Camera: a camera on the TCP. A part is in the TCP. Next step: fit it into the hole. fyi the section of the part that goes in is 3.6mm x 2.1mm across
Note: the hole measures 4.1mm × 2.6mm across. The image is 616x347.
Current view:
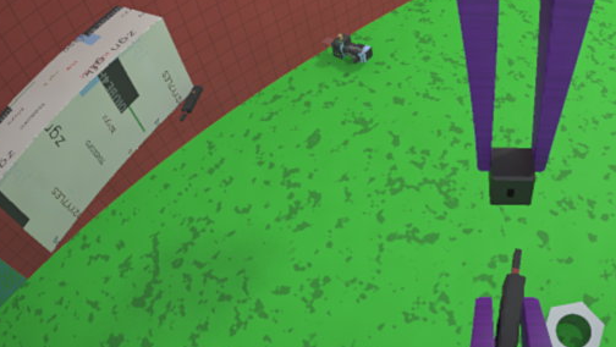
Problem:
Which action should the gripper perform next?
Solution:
Swing the part's back end 9.3 deg to the right and 2.1 deg nearer to the camera, pivoting on its tip. Roll it 5.7 deg anticlockwise, as seen from its back end. Shift the part 0.8 mm to the left and 2.3 mm further from the camera. Then slide it straight in.

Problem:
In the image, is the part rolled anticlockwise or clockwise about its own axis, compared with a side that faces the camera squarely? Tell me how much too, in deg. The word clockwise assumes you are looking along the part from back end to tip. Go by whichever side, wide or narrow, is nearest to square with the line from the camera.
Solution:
Can't tell exactly from this view: somewhere between 33.0 deg clockwise and 8.0 deg anticlockwise. A closer look or another angle would help.

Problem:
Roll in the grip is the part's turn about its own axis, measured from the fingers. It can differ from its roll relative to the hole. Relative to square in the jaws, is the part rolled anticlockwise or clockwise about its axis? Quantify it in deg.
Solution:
Hard to tell from this view: probably between 38.0 deg clockwise and 3.0 deg anticlockwise. A closer look or another angle would help.

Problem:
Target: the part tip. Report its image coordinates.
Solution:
(517, 251)

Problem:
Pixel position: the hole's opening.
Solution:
(510, 193)

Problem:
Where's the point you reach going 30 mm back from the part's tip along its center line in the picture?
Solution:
(505, 341)

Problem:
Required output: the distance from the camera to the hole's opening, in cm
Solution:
16.2 cm

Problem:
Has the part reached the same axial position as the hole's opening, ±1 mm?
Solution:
no

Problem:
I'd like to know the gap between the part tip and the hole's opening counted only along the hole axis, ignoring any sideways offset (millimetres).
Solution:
26.8 mm

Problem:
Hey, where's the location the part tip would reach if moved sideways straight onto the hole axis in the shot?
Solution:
(515, 256)

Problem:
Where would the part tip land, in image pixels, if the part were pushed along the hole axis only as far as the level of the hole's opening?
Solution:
(512, 188)
